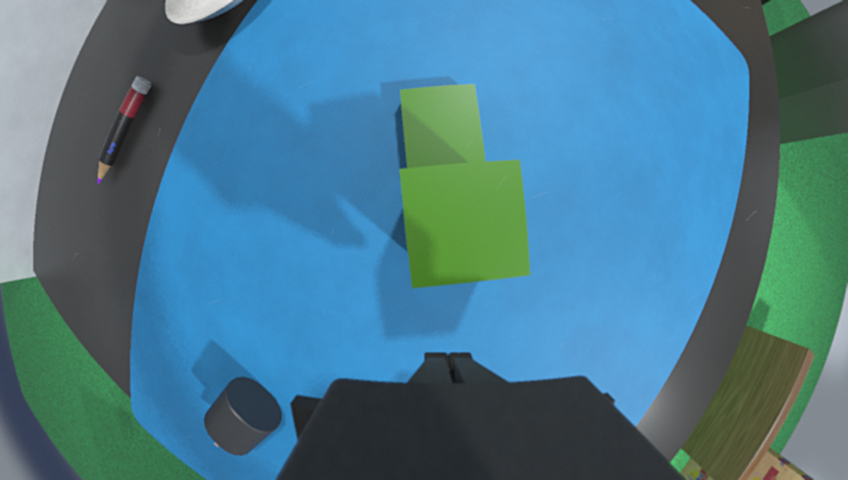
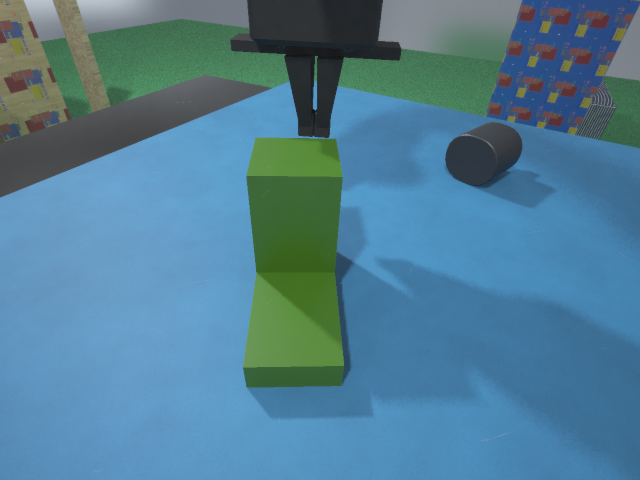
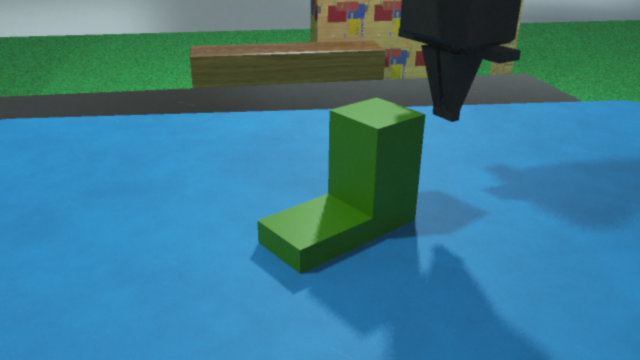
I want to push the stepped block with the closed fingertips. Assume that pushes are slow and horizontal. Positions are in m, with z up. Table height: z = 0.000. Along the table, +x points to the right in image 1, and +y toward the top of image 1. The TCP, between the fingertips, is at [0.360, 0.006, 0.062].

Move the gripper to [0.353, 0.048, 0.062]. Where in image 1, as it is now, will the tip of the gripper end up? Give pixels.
[428, 260]

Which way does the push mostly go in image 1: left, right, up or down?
up

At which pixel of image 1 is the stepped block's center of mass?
[453, 199]

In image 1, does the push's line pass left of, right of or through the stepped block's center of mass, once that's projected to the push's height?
Left of it

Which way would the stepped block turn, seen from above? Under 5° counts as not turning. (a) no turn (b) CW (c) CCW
b

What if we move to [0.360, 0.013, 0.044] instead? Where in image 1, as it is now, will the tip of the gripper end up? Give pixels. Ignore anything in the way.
[445, 329]

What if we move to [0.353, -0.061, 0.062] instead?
[428, 471]

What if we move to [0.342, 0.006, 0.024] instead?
[407, 328]
